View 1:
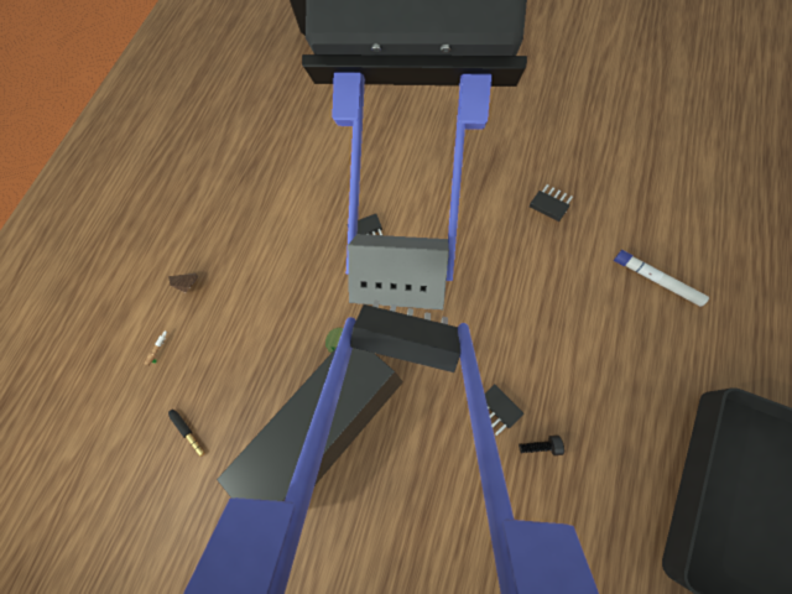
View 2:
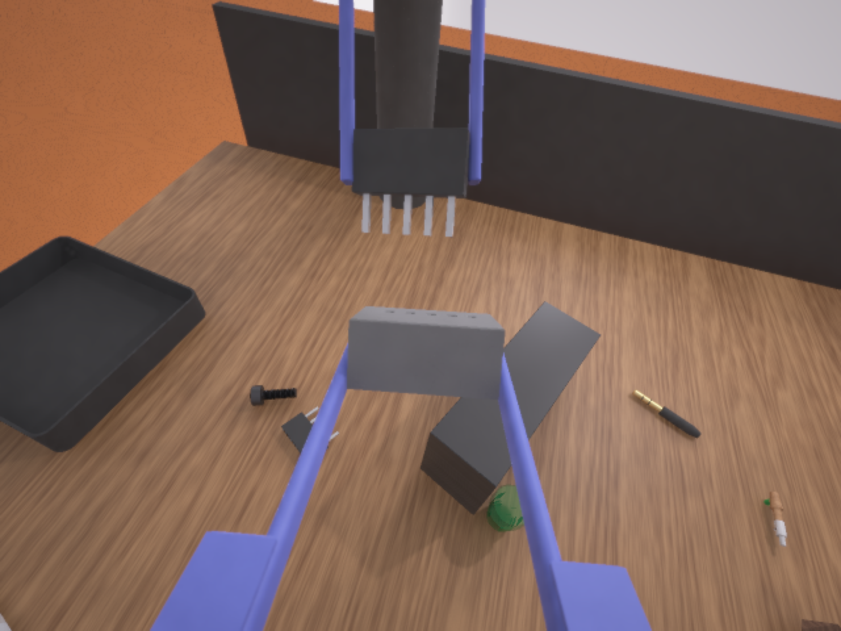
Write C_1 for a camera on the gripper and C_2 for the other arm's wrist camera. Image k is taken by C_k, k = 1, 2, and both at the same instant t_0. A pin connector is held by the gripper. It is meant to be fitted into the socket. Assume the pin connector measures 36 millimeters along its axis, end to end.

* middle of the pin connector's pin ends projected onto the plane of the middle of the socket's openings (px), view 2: x=402, y=312
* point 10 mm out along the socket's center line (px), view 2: x=432, y=288
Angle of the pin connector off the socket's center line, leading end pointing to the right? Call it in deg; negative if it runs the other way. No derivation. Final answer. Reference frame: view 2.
0.0
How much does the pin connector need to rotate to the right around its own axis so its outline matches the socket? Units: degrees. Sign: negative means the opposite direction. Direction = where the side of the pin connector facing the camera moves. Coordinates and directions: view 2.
10.4
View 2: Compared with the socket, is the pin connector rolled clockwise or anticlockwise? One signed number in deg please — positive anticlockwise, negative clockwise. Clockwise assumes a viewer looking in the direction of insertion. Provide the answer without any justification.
-10.4
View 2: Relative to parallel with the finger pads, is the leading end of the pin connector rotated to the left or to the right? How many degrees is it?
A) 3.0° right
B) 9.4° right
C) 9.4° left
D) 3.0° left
D
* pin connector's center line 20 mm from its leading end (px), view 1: x=407, y=330
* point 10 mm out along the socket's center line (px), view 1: x=391, y=293
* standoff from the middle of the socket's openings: 29.4 mm
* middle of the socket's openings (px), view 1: x=393, y=286
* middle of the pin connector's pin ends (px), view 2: x=406, y=234
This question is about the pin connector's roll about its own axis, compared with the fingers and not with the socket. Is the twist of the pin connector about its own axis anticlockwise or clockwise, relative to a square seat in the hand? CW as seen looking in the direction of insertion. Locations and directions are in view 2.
clockwise
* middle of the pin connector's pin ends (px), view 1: x=410, y=310
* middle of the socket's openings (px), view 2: x=430, y=314
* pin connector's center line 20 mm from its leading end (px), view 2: x=409, y=178
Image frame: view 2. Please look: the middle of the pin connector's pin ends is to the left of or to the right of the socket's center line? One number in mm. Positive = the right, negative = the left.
-11.0
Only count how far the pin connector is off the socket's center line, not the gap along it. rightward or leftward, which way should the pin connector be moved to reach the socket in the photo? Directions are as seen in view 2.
rightward
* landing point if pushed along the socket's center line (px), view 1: x=414, y=288
